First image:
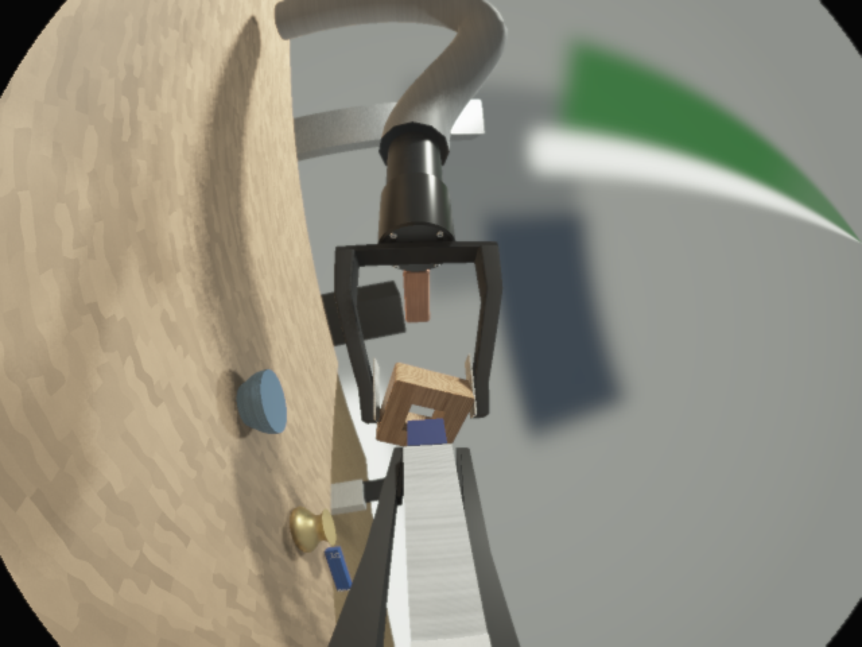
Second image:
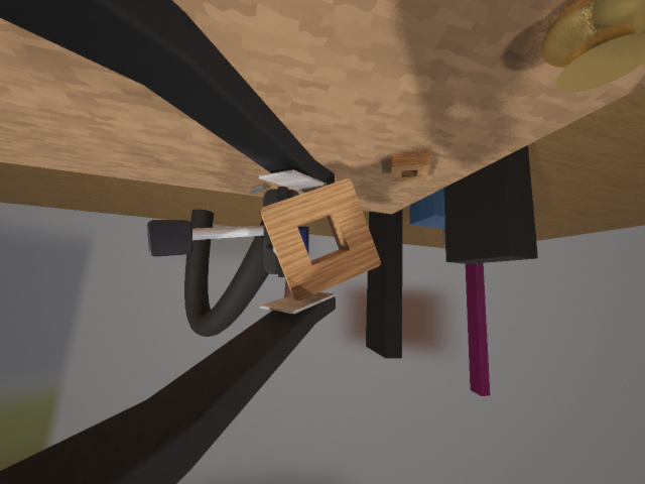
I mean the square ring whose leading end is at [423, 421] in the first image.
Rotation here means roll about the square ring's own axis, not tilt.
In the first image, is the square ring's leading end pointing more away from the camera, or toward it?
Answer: toward

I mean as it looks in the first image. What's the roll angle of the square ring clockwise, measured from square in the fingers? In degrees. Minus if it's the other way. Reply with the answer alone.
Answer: +20

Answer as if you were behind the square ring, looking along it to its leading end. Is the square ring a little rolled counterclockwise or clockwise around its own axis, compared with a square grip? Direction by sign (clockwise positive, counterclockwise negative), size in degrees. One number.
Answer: -20

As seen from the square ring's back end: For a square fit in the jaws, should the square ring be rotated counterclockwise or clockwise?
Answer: clockwise

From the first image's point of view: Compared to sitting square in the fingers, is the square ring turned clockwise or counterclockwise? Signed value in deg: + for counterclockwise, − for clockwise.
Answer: -20
